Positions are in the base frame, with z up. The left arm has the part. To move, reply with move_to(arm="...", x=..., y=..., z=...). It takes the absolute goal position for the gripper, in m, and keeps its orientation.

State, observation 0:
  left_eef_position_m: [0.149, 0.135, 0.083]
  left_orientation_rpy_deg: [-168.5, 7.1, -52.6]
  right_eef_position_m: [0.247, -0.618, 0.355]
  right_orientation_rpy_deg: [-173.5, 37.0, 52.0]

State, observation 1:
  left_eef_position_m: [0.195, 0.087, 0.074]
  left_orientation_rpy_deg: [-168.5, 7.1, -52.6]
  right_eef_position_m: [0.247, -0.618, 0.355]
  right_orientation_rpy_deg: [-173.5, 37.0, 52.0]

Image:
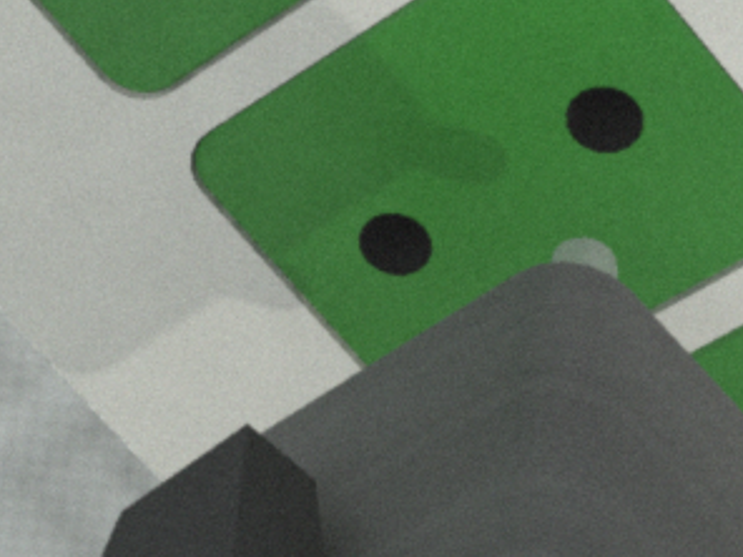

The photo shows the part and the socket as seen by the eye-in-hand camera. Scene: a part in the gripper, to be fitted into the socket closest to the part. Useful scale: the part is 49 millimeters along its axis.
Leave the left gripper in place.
move_to(arm="left", x=0.195, y=0.087, z=0.074)
